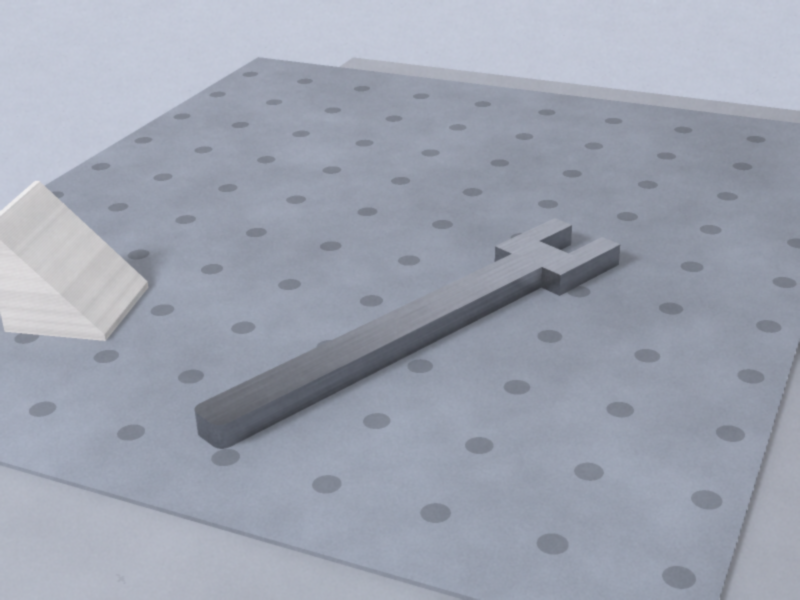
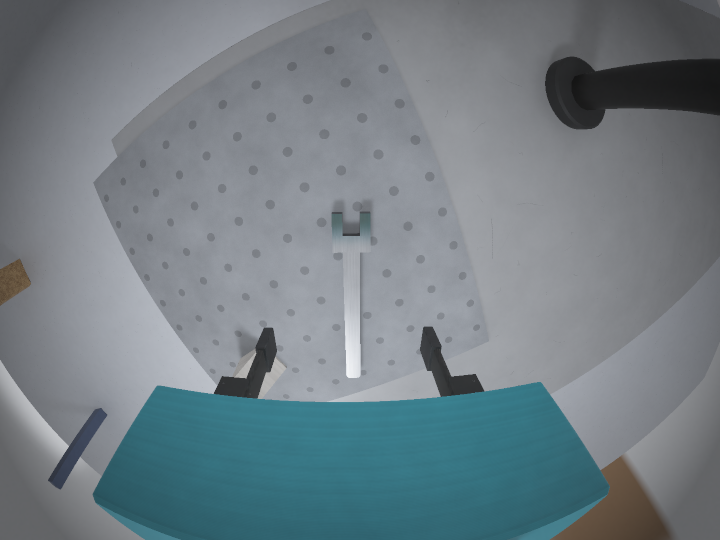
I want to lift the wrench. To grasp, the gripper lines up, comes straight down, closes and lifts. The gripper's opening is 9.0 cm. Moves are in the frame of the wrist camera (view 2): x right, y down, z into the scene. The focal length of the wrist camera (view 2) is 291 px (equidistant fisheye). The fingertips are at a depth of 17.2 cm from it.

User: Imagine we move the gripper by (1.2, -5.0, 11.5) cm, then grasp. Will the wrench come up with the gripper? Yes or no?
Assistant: No

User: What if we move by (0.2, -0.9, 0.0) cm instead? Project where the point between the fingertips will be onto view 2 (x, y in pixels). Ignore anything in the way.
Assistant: (351, 325)

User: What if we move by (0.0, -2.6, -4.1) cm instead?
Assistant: (344, 307)
